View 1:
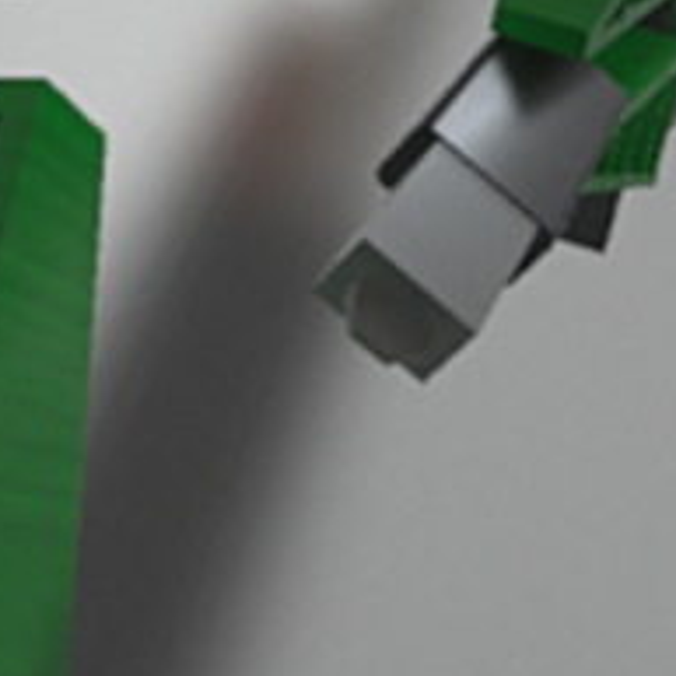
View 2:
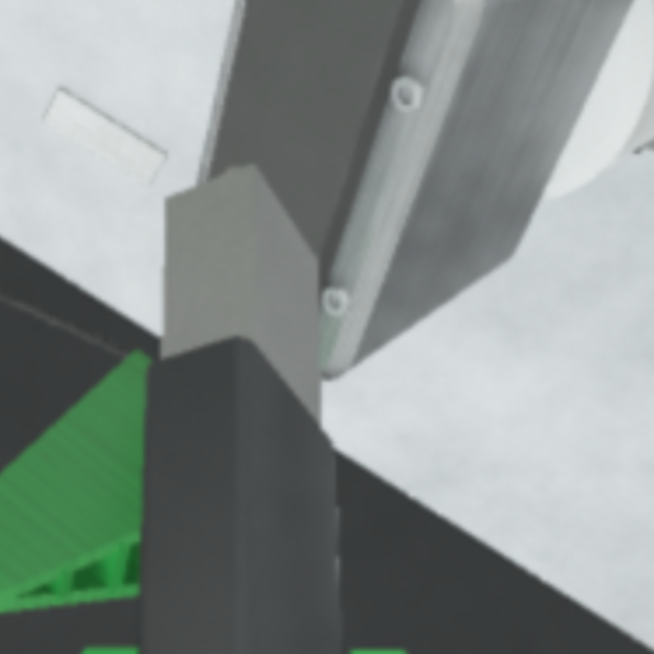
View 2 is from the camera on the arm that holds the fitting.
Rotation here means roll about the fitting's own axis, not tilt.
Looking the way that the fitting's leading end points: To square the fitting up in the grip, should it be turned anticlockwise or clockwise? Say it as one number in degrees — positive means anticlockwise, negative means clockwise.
-28
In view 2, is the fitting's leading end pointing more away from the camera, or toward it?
away
